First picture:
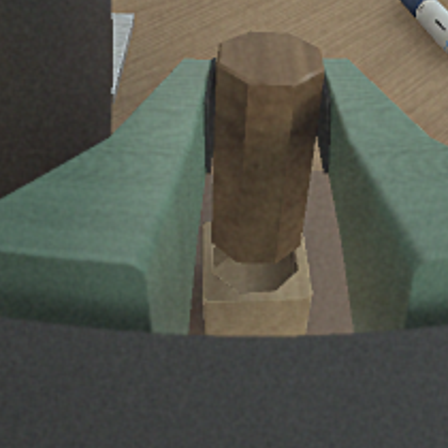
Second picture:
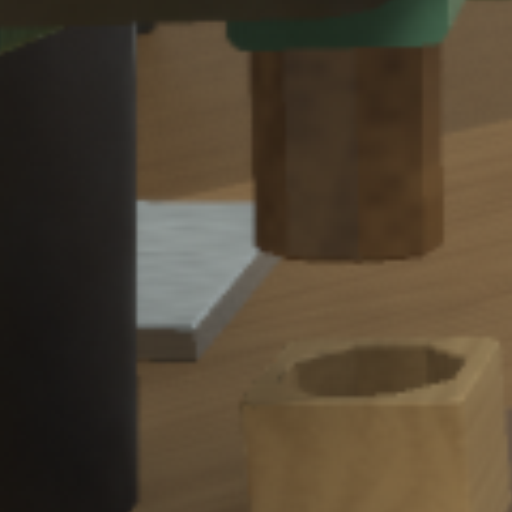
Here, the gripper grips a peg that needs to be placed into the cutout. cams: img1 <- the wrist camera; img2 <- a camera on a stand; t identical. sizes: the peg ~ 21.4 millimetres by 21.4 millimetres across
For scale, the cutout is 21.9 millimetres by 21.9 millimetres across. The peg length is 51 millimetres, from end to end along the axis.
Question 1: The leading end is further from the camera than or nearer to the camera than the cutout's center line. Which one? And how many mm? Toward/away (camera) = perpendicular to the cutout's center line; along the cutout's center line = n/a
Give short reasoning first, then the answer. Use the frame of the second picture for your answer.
The second picture: leading end at [349, 249], cutout at [371, 369]
The first picture: leading end at [255, 233], cutout at [254, 258]
Let g be the gap along the axis, d the offset away from the second picture's camera, and s the offset to the right in the second picture
s ≈ -1.4 mm
In the second picture it looks 14.7 mm out along the axis: 0.96 g + 0.28 d = 14.7
In the first picture it looks 6.2 mm out along the axis: 0.59 g + 0.76 d + 0.26 s = 6.2
Solving: g = 16.5 mm, d = -4.2 mm
So: nearer, 4.2 mm

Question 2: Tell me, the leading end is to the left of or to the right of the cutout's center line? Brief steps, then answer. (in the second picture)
Leading end at [349, 249], cutout at [371, 369]
Gap along the axis ≈ 16.6 mm
Pushed straight in, it lands at [361, 379]
Its miss has a component of 11.7 px to the left
Scale that way ≈ 8.06 px/mm
Offset = 11.7 / 8.06 = 1.5 mm
So: left

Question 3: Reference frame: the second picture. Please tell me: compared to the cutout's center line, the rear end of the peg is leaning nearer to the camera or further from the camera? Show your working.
If it were straight, the peg would be seen about 76° from end-on
It's seen about 81° from end-on
Its rear end leans 81 - 76 = 5° further from the camera, so its leading end points nearer to the camera
So: further

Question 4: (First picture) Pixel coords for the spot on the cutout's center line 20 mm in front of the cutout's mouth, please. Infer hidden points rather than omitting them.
[256, 211]

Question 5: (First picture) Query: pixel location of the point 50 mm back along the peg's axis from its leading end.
[270, 59]

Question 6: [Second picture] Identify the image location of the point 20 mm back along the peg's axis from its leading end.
[346, 84]

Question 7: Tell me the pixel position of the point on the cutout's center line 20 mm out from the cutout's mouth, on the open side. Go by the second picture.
[358, 212]

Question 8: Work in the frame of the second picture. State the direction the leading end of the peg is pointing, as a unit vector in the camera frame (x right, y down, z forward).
[-0.01, 0.96, 0.29]

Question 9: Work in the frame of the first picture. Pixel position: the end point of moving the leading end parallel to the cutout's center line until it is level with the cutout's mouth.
[254, 271]
